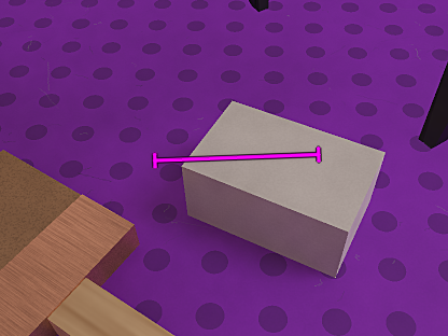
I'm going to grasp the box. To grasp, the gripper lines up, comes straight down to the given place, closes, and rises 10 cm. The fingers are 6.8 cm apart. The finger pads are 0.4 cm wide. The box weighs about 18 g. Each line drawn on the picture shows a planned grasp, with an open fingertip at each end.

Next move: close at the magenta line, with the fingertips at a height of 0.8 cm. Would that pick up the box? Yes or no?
No
